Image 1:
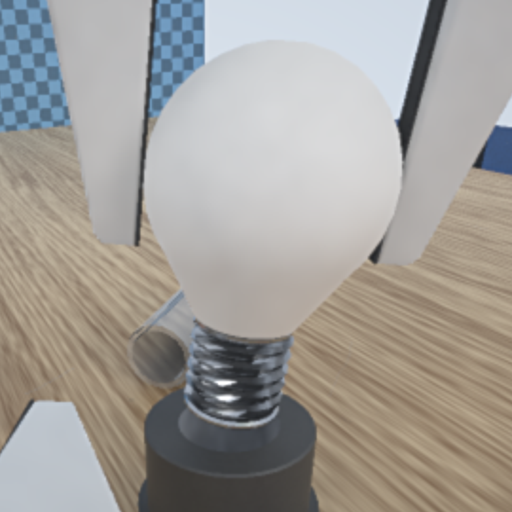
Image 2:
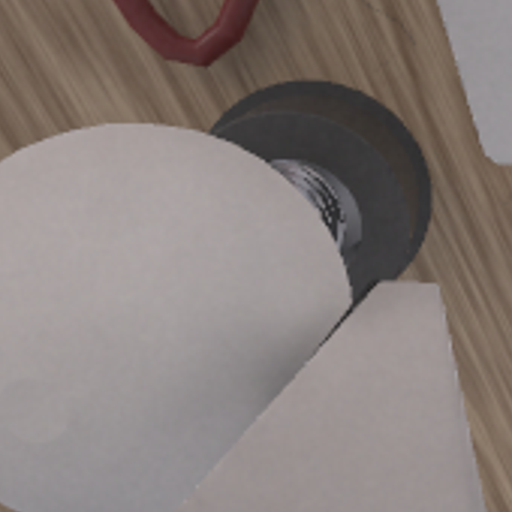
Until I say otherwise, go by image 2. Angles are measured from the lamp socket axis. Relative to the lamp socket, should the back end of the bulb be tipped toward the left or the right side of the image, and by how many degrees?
Toward the right side, 7 degrees
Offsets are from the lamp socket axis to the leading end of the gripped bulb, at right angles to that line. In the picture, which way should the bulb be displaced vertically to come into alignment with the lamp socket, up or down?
Down
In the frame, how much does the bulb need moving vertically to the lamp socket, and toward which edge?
2.2 mm, toward the bottom edge
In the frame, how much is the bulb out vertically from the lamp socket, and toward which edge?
2.2 mm, toward the top edge
